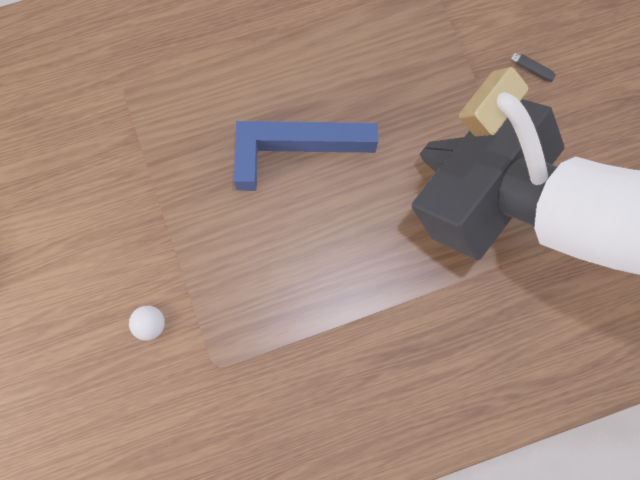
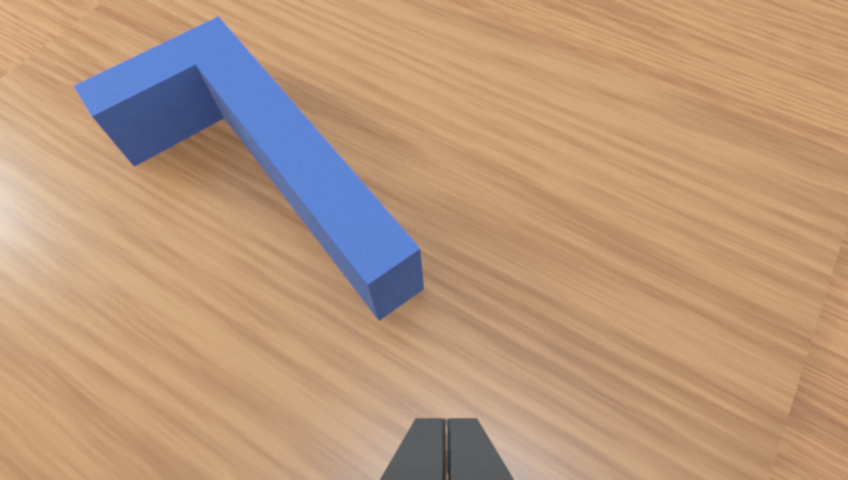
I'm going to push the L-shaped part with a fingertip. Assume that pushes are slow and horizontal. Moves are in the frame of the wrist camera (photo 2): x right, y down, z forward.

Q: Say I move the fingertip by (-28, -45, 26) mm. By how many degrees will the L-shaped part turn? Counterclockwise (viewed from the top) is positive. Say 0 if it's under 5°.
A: 0

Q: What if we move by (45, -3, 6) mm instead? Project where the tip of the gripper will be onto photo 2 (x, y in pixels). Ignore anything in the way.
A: (607, 412)

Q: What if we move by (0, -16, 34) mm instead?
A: (442, 346)

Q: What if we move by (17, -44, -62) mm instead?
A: (578, 289)

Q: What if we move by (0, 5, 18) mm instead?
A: (443, 429)

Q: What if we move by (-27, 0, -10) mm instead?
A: (339, 446)
